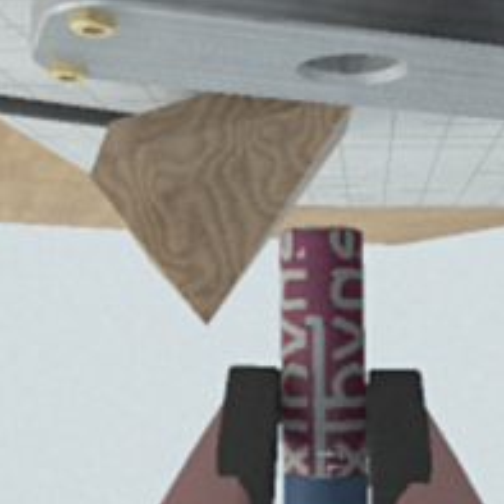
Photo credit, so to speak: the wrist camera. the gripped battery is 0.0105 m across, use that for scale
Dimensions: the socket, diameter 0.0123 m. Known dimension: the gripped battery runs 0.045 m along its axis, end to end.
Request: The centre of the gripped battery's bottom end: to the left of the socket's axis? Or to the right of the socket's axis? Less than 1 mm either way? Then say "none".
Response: Left
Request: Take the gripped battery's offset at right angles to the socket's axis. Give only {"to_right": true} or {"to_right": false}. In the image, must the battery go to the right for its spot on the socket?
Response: {"to_right": true}
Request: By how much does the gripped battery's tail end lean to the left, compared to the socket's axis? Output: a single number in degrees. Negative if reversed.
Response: -2.1
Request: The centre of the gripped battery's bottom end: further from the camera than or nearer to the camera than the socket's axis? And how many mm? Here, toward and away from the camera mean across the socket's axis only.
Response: Nearer, 4.0 mm
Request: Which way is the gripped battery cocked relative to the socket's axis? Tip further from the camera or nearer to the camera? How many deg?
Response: Nearer, 0.7°
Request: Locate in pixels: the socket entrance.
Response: (352, 70)
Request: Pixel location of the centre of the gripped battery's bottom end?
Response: (320, 230)
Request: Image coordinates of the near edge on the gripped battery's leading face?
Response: (320, 226)
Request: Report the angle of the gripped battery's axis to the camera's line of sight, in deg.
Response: 84.4°
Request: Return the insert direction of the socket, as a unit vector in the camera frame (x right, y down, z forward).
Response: [0.03, -1.00, 0.07]
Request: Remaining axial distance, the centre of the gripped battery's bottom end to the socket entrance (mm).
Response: 21.5 mm
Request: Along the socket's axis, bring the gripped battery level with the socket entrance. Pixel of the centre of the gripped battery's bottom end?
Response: (324, 61)
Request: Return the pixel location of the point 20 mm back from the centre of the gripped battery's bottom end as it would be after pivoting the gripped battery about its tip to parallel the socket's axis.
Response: (317, 391)
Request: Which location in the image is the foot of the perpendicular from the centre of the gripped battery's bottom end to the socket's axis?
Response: (349, 234)
